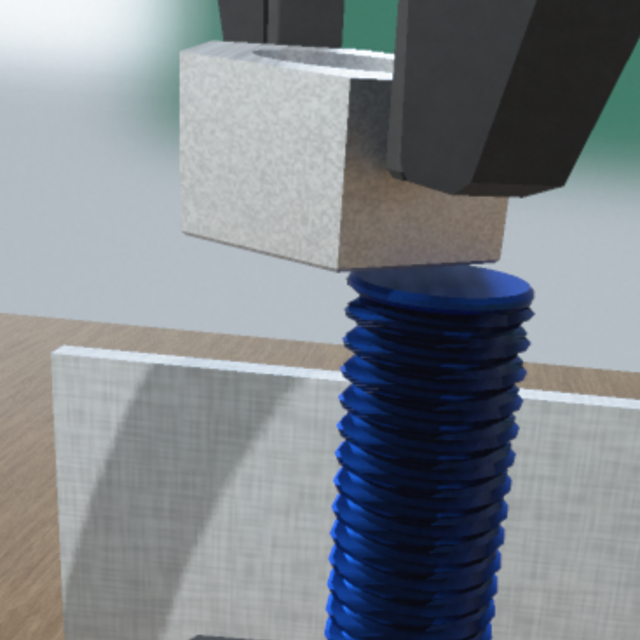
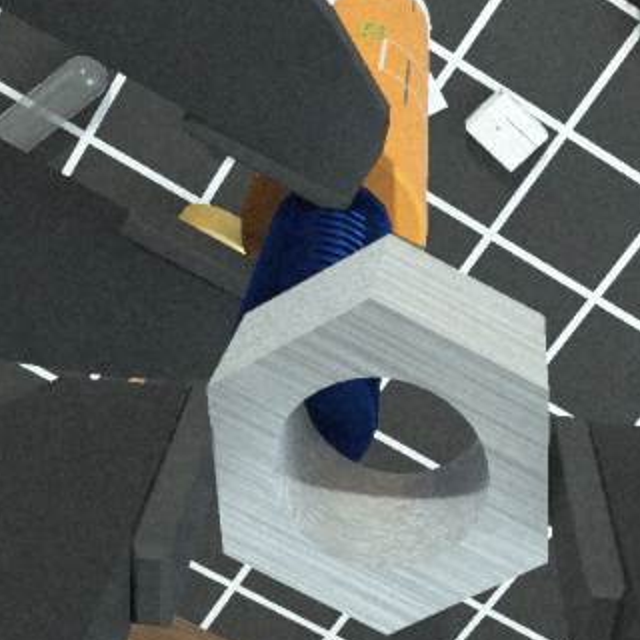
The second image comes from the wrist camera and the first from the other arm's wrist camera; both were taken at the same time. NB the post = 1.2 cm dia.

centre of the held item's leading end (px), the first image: [344, 229]

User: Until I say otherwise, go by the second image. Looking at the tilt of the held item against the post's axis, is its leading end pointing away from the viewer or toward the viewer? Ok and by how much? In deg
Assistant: away, 1°
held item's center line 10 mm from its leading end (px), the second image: [379, 473]

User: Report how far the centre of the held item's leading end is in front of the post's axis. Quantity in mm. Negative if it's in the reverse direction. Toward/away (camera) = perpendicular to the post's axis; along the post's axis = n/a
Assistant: 4.3

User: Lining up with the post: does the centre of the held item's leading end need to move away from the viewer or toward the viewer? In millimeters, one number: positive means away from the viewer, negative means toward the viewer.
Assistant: 4.3
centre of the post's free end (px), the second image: [292, 418]
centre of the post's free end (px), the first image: [441, 277]

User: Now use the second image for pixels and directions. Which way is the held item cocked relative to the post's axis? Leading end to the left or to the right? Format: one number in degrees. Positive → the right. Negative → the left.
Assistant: 4

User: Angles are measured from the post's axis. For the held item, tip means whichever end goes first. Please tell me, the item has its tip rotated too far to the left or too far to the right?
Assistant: Too far to the right.
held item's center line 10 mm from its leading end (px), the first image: [356, 65]
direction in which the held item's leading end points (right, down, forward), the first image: [-0.09, 0.89, 0.44]
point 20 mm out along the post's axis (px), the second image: [247, 620]
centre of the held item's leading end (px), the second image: [396, 390]
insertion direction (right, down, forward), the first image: [-0.08, 0.92, 0.38]

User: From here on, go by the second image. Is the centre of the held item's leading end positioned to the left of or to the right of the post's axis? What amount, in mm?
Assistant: right, 6.7 mm

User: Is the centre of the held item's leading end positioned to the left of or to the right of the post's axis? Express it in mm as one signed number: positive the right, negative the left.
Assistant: 6.7
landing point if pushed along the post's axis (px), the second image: [397, 377]
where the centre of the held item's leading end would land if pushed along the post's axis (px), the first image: [343, 256]

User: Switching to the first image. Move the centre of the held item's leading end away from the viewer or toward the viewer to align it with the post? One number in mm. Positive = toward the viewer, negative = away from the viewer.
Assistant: 4.7
